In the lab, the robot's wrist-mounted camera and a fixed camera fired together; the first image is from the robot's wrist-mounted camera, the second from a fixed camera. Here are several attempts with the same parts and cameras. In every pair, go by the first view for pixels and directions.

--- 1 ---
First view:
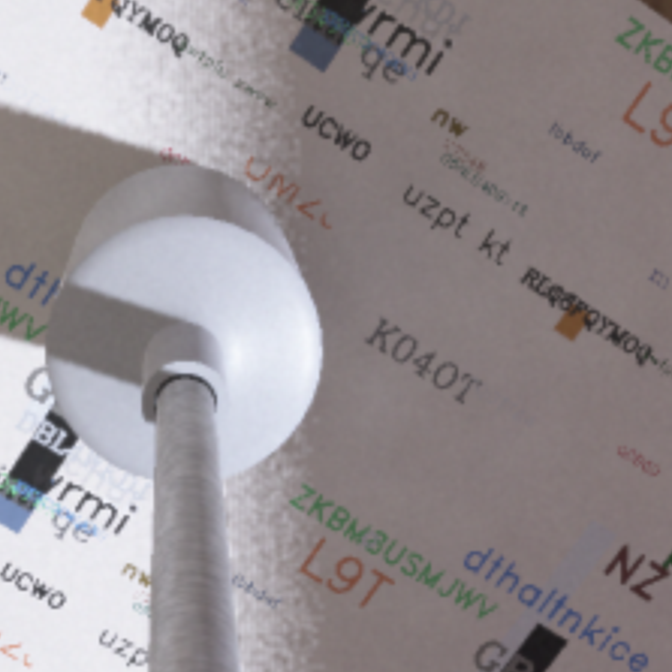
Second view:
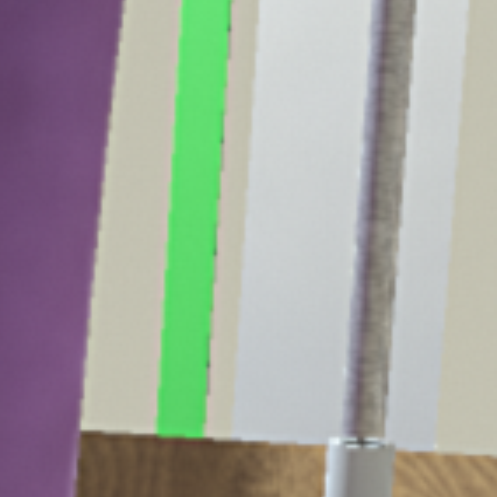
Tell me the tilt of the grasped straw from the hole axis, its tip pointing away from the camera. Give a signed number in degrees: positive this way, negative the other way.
0

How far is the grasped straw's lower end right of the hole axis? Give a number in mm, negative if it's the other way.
0.0

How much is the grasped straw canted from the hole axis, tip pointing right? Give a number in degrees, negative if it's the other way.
0

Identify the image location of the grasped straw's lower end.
(185, 406)

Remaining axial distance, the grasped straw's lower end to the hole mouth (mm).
1.7 mm

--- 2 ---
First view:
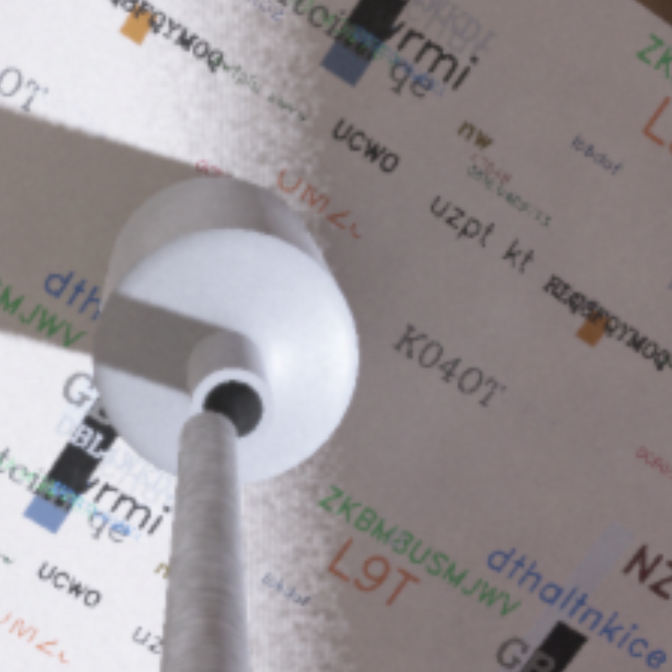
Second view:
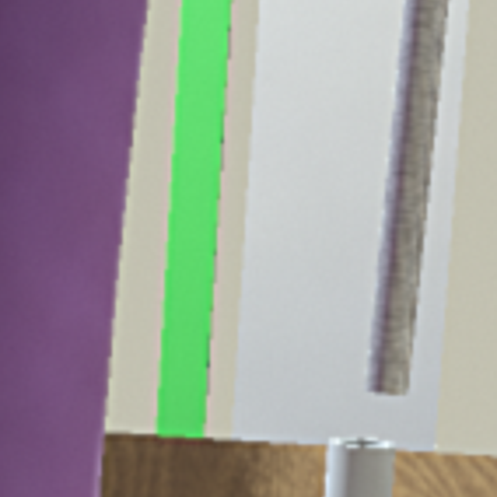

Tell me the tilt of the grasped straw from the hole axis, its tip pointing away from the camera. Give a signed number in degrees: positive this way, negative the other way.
3

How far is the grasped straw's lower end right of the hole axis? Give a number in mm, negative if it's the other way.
-5.2

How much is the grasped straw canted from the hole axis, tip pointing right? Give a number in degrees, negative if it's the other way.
1

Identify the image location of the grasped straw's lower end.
(208, 439)

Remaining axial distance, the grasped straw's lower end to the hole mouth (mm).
13.1 mm

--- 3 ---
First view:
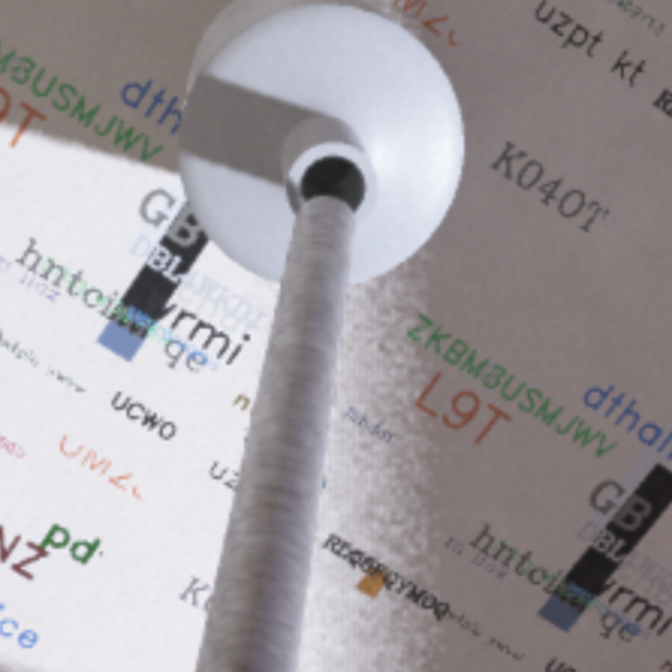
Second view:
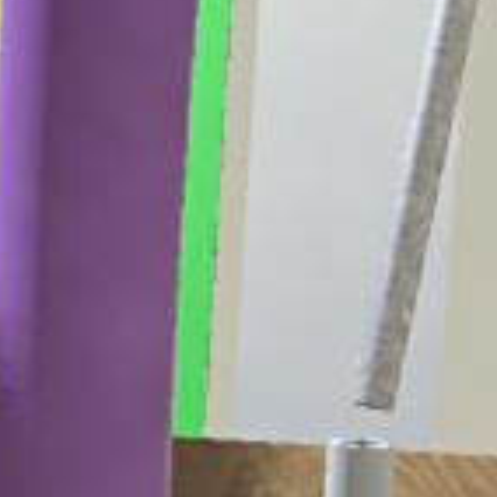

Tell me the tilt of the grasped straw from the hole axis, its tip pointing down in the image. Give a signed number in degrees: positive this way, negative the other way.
-11

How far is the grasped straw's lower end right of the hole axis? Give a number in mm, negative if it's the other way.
-1.8

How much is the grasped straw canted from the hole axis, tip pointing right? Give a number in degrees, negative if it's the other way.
7

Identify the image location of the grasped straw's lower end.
(325, 224)

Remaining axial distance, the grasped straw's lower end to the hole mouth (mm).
8.7 mm
